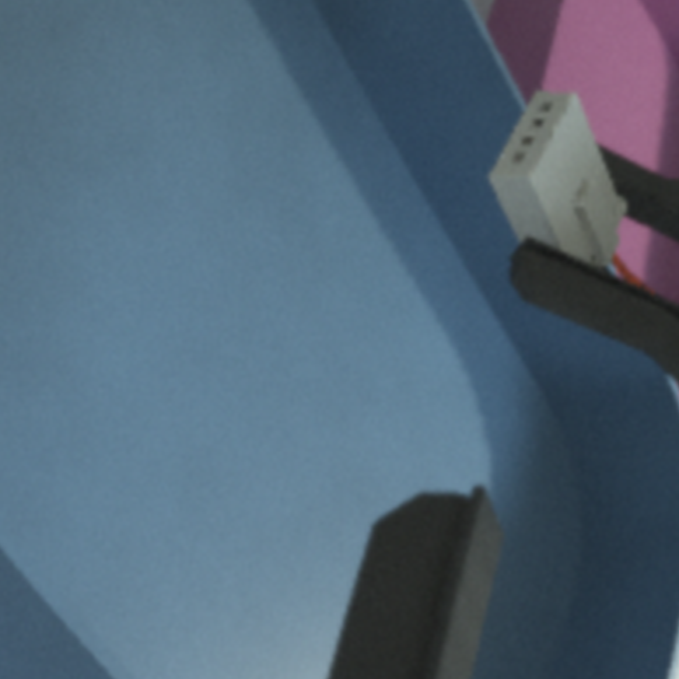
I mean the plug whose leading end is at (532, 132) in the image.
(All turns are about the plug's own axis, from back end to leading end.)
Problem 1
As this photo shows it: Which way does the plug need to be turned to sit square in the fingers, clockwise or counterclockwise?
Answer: counterclockwise

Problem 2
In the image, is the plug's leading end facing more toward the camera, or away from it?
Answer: toward
